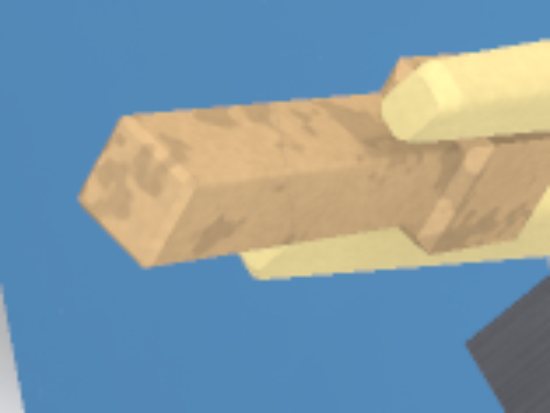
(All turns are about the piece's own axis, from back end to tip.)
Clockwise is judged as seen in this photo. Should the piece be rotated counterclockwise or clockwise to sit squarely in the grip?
clockwise
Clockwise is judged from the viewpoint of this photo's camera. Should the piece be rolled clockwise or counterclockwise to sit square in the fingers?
clockwise
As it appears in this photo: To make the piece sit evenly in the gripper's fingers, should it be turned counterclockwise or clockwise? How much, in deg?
clockwise, 17.4 degrees
